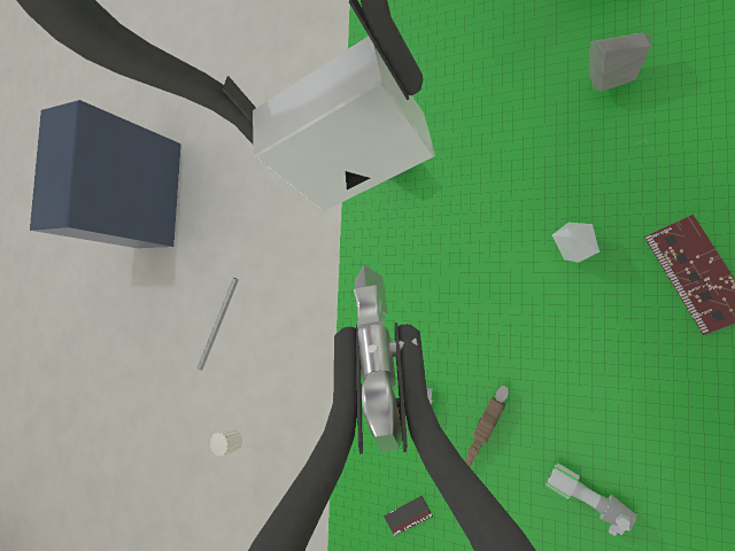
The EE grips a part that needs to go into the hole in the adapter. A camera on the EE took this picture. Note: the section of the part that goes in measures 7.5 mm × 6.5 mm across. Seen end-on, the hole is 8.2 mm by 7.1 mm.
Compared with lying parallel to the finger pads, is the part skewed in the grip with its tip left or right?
left
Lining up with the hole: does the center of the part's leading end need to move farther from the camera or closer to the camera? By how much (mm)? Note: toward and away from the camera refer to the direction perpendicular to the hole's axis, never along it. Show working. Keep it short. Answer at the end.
Tip at (366, 273), hole at (354, 179)
Gap along the axis ≈ 28.4 mm
Pushed straight in, it lands at (353, 187)
Its miss has a component of 7.2 px farther from the camera
Scale that way ≈ 2.34 px/mm
Offset = 7.2 / 2.34 = 3.1 mm
So: closer, 3.1 mm
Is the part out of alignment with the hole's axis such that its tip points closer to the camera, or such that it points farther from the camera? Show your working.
Tip at (366, 273)
30 mm back along its center line: (379, 382)
If it were straight, that would be at (385, 389)
The difference has a component of 5.8 px closer to the camera
At about 1.28 px/mm, that's 5.8 / 1.28 = 4.5 mm
Its rear end leans asin(4.5 / 30) = 9° that way, so its tip points farther from the camera
So: farther
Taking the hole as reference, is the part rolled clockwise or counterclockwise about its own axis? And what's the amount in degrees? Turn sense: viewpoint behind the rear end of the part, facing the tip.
clockwise, 20 degrees
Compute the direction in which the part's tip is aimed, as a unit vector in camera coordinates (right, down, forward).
[-0.09, -0.79, 0.61]
